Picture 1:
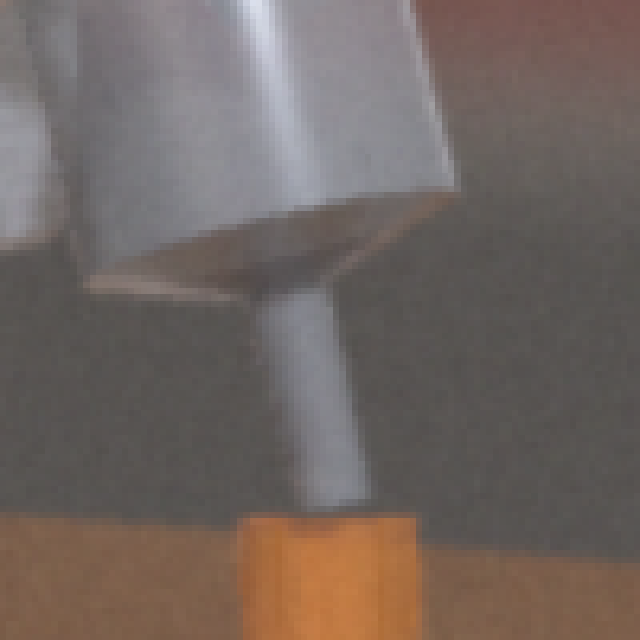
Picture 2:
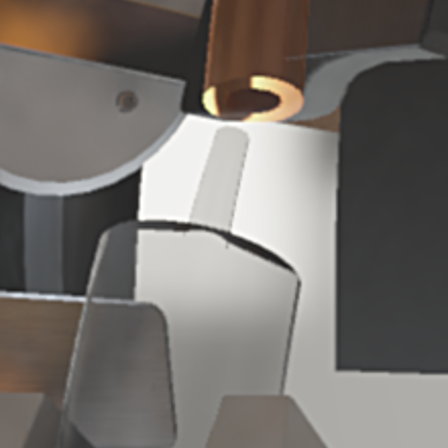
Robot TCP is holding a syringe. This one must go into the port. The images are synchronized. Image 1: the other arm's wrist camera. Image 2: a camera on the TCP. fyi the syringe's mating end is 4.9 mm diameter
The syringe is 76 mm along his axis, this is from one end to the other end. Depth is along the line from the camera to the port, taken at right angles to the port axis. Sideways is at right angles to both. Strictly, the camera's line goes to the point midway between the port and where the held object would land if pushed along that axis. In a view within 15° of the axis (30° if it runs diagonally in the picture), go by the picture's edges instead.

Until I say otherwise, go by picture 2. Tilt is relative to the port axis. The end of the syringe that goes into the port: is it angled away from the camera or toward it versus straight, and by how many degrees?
Away from the camera, 5°
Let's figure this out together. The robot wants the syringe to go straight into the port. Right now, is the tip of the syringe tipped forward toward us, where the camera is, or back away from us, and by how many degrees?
Back away from us, 5 degrees.
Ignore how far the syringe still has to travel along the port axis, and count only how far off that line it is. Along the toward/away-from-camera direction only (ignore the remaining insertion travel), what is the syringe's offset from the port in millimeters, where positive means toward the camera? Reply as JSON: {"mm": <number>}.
{"mm": -6.1}
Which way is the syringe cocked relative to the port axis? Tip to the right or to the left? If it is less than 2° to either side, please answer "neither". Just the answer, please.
right
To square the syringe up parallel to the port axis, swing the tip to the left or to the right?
left
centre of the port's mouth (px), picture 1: (328, 520)
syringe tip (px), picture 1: (336, 504)
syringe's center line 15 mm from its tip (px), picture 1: (273, 250)
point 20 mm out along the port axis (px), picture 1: (321, 190)
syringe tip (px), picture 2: (233, 135)
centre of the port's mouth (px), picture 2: (253, 101)
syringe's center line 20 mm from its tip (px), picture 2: (191, 309)
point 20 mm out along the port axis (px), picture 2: (249, 290)
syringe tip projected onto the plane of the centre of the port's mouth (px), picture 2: (233, 126)
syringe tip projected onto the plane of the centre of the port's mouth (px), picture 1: (337, 523)
